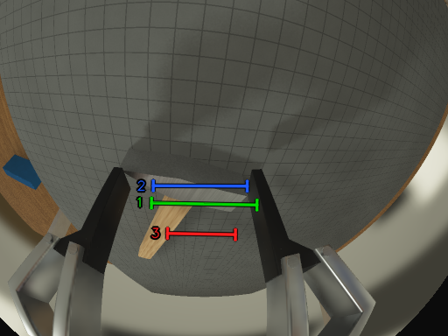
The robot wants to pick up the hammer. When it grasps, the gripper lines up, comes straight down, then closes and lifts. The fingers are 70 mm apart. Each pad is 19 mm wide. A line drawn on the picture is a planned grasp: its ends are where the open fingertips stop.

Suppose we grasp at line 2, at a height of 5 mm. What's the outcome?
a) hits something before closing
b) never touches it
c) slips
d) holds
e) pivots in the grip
d
